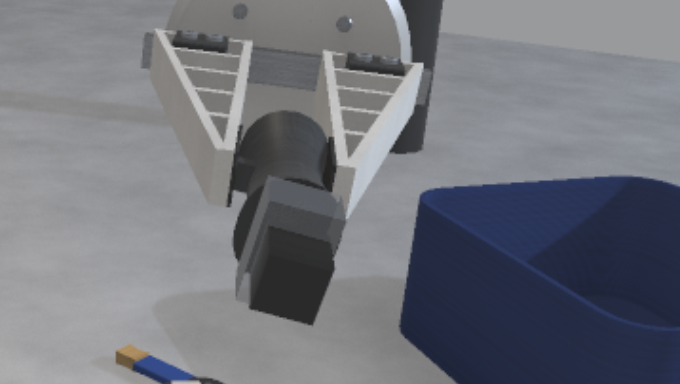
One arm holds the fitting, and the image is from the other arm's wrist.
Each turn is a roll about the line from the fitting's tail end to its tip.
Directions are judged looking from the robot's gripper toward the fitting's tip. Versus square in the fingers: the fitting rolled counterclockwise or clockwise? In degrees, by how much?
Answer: counterclockwise, 9°
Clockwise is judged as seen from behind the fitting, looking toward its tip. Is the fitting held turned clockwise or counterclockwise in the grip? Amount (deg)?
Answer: counterclockwise, 9°
